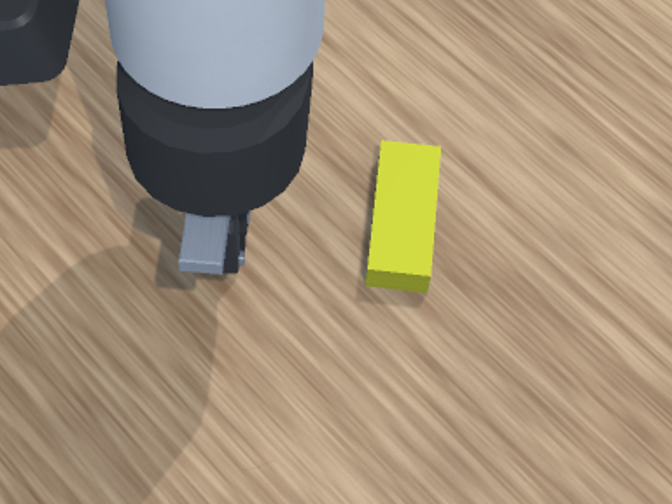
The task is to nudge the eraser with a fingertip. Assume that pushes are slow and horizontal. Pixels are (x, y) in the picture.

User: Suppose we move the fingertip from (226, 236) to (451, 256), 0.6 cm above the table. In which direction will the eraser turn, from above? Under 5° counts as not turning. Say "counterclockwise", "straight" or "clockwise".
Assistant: counterclockwise
